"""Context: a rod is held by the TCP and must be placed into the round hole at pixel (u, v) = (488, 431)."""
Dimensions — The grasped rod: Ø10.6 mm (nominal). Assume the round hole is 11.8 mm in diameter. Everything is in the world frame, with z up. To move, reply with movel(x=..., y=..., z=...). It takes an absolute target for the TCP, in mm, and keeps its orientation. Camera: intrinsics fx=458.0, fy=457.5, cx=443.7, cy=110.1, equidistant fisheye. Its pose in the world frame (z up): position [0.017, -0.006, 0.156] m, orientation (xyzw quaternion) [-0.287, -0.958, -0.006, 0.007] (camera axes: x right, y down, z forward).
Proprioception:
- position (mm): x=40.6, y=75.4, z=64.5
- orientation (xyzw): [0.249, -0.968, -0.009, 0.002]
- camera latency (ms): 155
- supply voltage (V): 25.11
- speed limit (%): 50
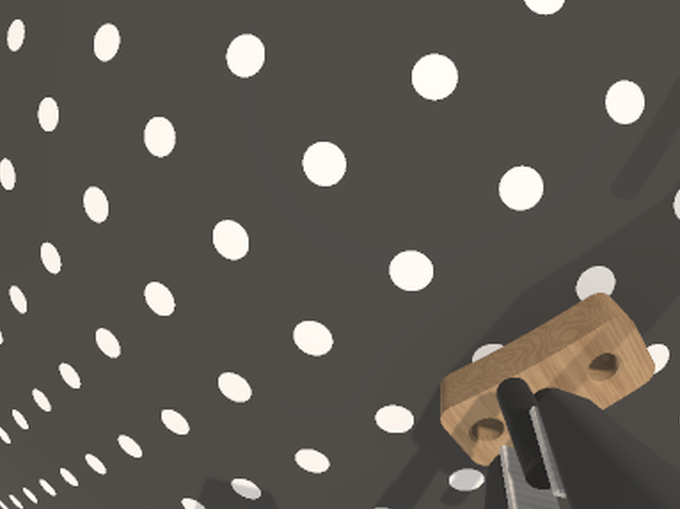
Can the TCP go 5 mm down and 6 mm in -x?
movel(x=34.6, y=75.4, z=59.5)

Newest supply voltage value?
25.11 V

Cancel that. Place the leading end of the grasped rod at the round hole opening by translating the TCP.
movel(x=59.8, y=94.9, z=52.7)
